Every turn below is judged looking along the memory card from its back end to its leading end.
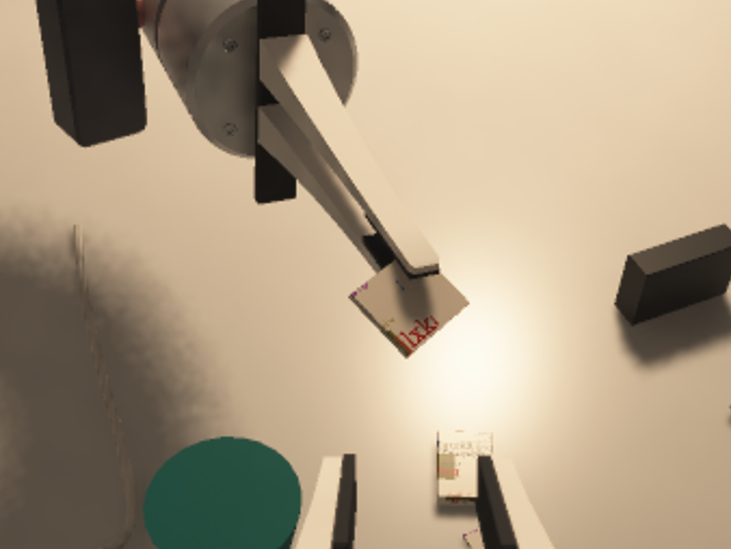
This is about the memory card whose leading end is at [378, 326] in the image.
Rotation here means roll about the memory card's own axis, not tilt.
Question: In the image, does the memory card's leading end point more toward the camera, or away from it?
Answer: toward

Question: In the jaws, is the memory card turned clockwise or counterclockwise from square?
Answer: counterclockwise
